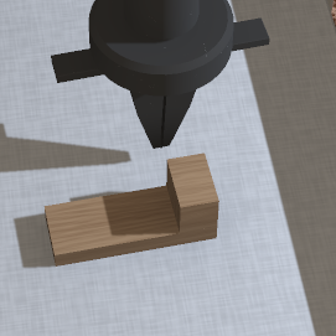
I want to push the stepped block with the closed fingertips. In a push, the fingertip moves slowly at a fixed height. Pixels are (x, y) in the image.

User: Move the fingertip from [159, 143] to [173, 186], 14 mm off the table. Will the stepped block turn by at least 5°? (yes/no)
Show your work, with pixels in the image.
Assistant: In the image, it goes mostly down.
The center of mass is at [150, 212].
The push's line passes right of the center of mass.
Pushing down, right of the center of mass, turns it clockwise.
Answer: yes
